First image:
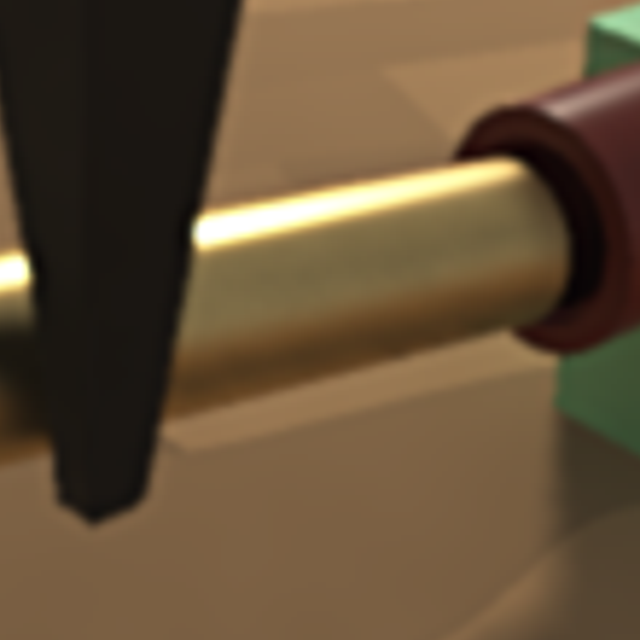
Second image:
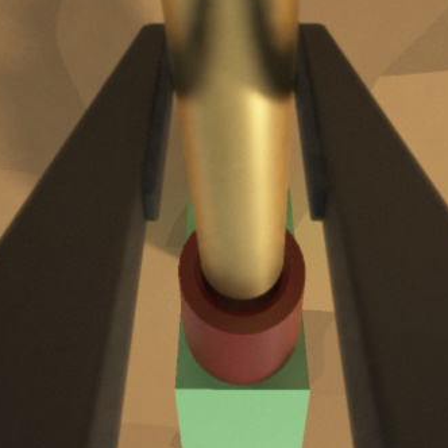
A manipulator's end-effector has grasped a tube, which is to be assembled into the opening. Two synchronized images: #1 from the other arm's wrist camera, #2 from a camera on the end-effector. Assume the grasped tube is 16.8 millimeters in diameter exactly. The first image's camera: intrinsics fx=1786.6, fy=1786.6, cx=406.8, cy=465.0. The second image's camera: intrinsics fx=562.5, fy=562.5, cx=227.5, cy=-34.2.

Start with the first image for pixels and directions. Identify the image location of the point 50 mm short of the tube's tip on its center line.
[85, 338]
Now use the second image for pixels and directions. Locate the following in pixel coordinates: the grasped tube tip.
[241, 254]
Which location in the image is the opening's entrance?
[241, 266]
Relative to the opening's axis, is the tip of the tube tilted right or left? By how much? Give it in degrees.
right, 1 degree
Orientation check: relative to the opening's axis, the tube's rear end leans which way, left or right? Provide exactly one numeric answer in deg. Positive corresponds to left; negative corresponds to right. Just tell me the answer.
1
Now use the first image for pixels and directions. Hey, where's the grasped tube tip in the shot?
[504, 244]
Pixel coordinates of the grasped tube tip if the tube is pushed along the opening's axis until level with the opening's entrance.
[535, 232]
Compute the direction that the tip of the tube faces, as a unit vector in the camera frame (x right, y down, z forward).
[0.72, -0.23, 0.66]
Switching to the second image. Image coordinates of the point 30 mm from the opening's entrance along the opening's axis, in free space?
[242, 170]
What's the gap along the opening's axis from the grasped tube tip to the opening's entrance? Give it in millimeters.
4.4 mm
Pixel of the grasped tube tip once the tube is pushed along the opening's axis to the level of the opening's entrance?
[241, 266]
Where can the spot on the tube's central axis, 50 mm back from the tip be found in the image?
[235, 102]
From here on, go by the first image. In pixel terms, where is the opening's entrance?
[535, 232]
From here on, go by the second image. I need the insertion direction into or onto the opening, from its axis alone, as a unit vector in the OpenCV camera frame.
[0.01, 0.85, 0.52]
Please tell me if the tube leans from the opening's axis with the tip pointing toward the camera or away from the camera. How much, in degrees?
away, 8 degrees
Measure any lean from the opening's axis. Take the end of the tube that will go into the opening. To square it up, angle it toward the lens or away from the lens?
Toward the lens
